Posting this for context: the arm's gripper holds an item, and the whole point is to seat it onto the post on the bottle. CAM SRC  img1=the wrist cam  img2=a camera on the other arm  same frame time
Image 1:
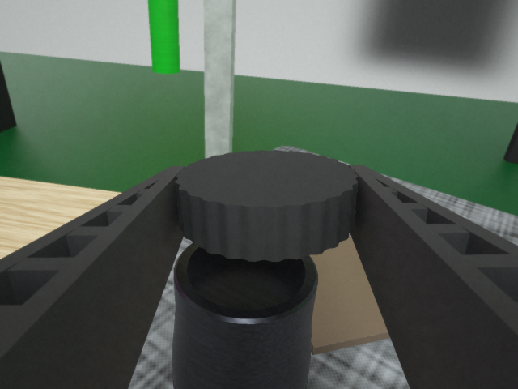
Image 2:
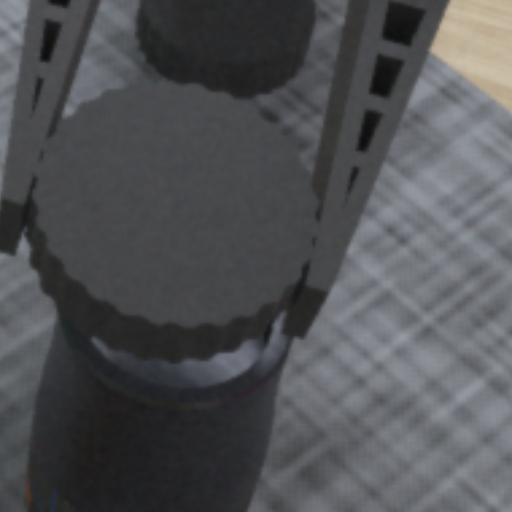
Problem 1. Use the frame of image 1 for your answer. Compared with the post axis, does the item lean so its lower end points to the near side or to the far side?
near side
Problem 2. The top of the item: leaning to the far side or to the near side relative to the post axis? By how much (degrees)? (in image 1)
far side, 7.2°
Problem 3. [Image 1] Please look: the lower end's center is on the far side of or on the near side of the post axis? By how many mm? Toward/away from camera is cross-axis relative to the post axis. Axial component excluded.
0 mm
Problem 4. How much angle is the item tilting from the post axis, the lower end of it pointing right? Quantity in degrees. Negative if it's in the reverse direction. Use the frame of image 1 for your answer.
+4.5
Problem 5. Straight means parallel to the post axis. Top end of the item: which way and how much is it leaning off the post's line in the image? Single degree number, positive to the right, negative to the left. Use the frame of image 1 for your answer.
-4.5°
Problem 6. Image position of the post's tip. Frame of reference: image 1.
(246, 266)
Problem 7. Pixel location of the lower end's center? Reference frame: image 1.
(266, 216)
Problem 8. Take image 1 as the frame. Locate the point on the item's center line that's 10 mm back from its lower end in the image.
(266, 183)
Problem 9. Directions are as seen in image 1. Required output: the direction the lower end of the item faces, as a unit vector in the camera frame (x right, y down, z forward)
[0.01, 0.93, 0.36]
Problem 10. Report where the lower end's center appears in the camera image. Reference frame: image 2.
(163, 238)
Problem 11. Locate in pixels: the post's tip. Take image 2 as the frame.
(177, 305)
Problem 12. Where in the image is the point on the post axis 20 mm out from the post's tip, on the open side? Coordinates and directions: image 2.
(192, 236)
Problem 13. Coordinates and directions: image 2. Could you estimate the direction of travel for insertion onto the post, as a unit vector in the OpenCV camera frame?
[-0.06, 0.60, 0.80]
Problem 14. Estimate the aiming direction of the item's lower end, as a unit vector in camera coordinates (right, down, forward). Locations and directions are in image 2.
[-0.10, 0.48, 0.87]
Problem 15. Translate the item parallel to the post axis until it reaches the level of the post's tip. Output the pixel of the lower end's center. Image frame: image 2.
(151, 300)
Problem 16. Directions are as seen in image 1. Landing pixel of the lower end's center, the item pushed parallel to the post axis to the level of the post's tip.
(262, 266)
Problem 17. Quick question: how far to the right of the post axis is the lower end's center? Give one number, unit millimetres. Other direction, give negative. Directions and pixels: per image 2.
-5
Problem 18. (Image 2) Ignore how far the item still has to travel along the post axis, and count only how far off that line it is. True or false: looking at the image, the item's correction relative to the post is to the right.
True
